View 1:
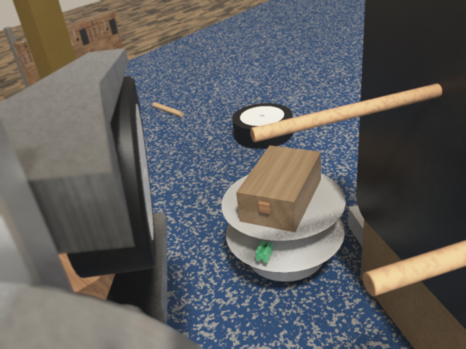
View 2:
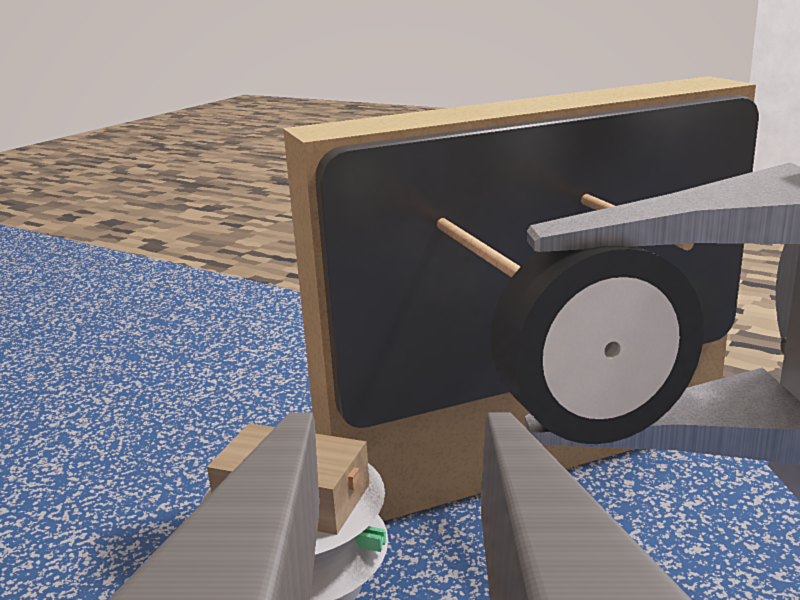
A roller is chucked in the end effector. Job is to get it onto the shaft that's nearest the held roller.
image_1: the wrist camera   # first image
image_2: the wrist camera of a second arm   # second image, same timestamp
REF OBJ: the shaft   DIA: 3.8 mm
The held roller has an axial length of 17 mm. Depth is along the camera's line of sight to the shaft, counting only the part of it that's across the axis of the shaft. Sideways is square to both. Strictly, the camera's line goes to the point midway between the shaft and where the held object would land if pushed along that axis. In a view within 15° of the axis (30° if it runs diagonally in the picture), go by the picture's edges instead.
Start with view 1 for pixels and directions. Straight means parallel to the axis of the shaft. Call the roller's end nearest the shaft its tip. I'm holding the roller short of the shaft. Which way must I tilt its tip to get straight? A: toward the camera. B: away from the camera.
B

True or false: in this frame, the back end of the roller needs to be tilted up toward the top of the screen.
False

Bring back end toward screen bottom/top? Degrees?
Toward screen bottom, 7.5°

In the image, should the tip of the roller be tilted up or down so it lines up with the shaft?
up

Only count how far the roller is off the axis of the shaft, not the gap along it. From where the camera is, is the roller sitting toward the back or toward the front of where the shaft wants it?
back

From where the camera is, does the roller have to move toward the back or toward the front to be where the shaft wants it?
front

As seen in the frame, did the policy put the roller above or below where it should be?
Below
